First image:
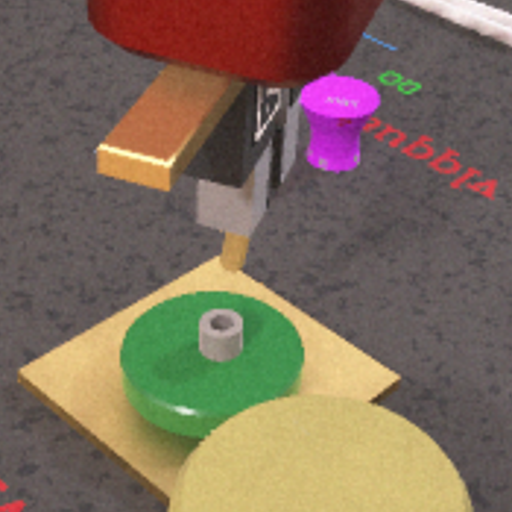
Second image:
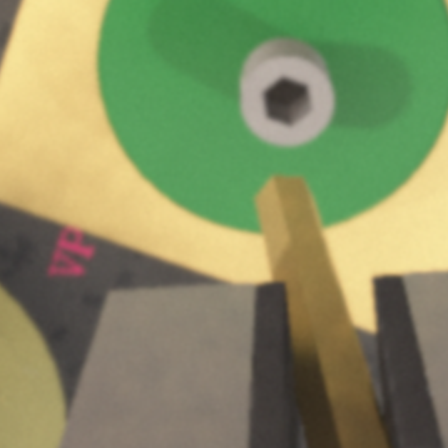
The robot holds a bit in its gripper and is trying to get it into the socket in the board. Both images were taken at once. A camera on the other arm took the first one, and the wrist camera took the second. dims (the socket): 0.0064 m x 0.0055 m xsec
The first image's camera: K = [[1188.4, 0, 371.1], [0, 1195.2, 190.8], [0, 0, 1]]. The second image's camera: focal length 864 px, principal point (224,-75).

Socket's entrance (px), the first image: (221,322)
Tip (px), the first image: (231,265)
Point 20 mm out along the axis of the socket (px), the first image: (223,259)
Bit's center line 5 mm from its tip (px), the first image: (234,248)
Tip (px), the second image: (284,197)
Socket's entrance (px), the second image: (287,101)
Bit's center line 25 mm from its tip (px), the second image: (338,404)
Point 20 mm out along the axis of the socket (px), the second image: (294,175)
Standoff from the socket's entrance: 20 mm
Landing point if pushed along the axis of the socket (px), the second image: (278,121)
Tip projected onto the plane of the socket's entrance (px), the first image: (228,328)

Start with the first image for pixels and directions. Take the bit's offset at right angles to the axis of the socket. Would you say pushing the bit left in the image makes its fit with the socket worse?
No

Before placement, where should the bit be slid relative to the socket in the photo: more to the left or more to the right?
It should be slid more to the left.

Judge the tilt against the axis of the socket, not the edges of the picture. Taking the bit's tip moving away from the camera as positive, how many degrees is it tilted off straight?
-3°

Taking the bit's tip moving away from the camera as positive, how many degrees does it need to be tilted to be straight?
3°

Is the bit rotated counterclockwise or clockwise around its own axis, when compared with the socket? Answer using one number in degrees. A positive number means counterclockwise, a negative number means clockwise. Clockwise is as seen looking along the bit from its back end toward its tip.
13

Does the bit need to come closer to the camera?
No.

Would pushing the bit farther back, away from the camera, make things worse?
No

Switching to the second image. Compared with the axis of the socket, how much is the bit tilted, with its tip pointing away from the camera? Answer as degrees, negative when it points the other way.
-7

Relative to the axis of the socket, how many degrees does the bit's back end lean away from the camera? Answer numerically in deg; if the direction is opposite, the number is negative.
7
